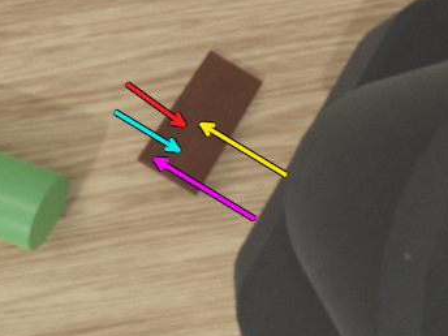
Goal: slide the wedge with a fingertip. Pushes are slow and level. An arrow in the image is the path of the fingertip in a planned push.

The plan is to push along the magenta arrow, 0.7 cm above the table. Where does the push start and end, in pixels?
From (253, 218) to (155, 159)

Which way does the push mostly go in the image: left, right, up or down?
left

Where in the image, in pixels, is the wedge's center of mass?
(195, 133)

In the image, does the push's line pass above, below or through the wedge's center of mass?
Below it

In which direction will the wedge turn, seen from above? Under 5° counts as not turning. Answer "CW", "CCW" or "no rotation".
CW
